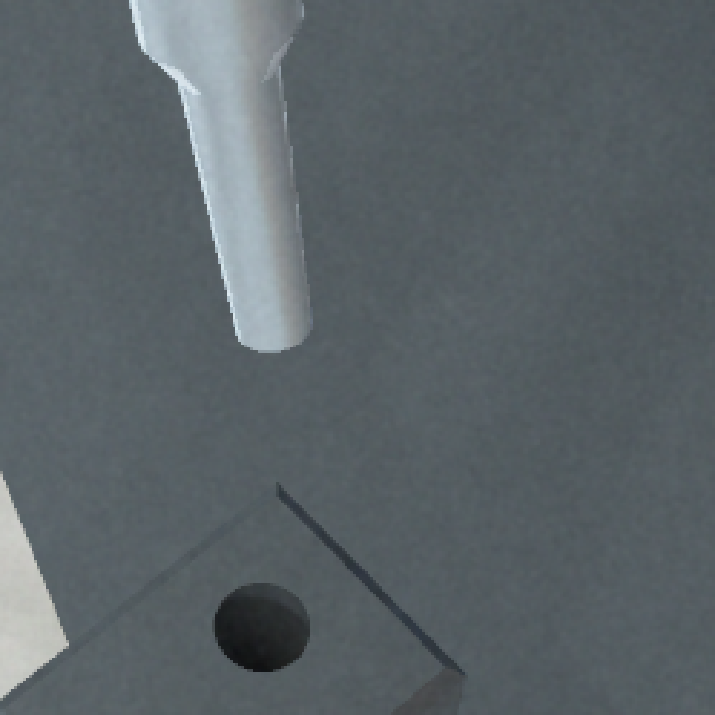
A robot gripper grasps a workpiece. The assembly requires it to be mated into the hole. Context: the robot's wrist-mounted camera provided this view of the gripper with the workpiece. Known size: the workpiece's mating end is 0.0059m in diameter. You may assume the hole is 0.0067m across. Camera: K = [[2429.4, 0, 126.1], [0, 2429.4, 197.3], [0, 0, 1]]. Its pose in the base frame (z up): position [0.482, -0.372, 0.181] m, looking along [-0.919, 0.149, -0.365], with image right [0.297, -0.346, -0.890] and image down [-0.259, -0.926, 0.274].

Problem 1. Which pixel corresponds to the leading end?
x=274, y=325

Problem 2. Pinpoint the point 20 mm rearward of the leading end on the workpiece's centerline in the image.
x=227, y=64

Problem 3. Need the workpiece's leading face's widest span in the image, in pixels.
77 px

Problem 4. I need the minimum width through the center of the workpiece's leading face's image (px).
51 px

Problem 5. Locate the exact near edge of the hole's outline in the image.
x=258, y=672

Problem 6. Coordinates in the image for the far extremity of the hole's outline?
x=265, y=582

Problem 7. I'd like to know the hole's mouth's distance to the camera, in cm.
17.1 cm

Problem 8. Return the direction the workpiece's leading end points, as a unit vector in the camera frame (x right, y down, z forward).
[0.17, 0.77, 0.62]

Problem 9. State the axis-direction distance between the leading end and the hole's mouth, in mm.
28.1 mm

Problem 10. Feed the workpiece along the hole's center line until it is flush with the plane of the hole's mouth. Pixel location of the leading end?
x=259, y=529

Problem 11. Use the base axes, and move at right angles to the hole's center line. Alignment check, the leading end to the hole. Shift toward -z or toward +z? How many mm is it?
+z, 3.3 mm

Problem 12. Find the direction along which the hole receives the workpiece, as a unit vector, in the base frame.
[-0.90, -0.40, -0.16]

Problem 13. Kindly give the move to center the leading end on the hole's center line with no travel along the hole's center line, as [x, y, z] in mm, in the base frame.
[2.2, -6.4, 3.3]

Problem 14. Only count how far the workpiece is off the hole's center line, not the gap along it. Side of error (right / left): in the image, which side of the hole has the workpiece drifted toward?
Left

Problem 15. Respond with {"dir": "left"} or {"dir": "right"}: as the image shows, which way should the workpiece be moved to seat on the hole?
{"dir": "right"}

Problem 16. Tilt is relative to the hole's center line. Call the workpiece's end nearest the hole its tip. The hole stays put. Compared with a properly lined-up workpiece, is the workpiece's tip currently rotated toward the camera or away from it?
The tip is rotated 16° toward the camera.

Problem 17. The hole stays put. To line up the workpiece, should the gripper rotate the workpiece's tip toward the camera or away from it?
Rotate the tip 16° away from the camera.

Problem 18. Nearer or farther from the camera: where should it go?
nearer

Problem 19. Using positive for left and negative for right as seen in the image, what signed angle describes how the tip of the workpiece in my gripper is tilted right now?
-11°
